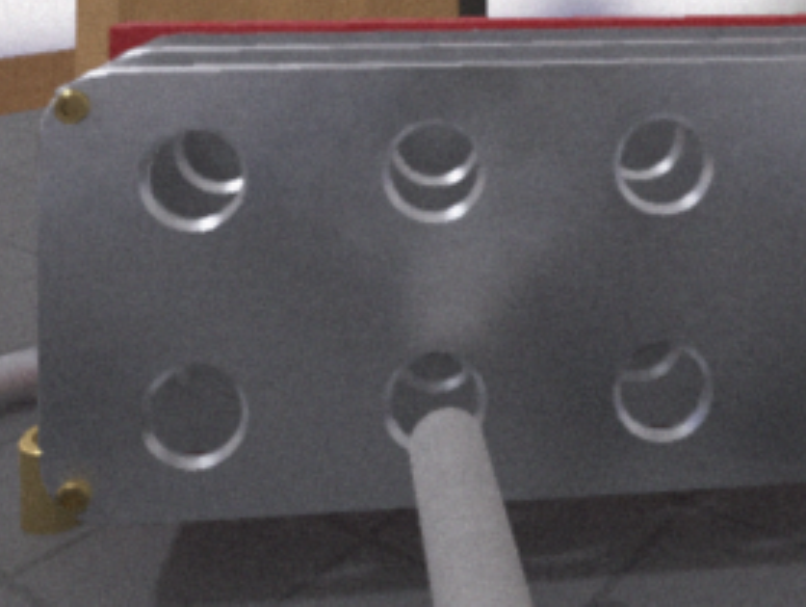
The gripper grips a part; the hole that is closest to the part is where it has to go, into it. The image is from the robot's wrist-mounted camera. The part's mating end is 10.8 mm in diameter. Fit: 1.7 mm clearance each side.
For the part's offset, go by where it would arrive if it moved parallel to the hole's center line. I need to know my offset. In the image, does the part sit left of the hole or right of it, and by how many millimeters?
Right of it, 1.8 mm
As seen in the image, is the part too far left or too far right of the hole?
Too far right
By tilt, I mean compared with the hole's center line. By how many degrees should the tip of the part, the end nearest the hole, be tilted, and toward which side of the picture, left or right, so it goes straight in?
7° to the right
